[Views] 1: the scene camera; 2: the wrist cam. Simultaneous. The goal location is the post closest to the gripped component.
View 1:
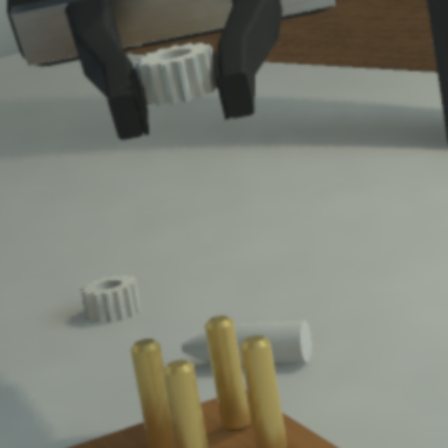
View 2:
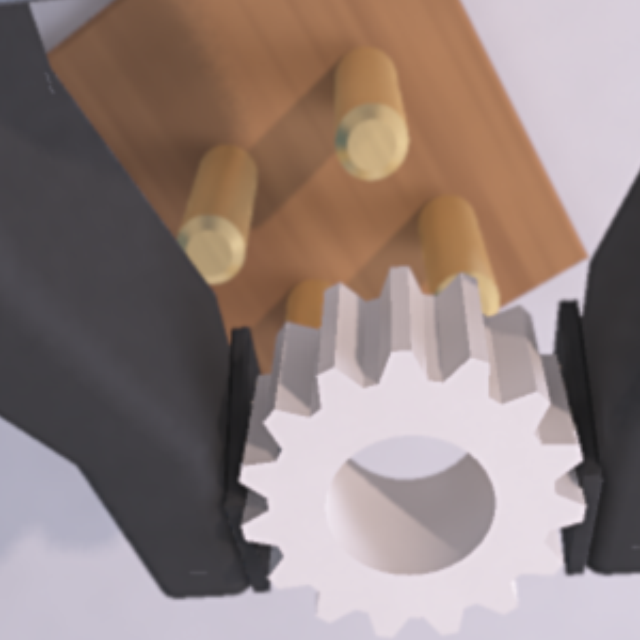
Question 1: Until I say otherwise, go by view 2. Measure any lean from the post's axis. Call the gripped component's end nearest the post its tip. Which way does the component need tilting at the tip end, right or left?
Left
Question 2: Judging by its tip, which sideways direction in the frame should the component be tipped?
Left
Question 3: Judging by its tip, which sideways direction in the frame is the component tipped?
Right
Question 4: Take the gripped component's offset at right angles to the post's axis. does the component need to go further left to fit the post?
yes
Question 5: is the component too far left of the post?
no
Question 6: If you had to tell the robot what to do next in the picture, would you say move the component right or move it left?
I'd say move it left.
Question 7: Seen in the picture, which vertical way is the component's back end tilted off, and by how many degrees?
Down, 3°
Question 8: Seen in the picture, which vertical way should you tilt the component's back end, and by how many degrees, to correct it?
Up, 3°
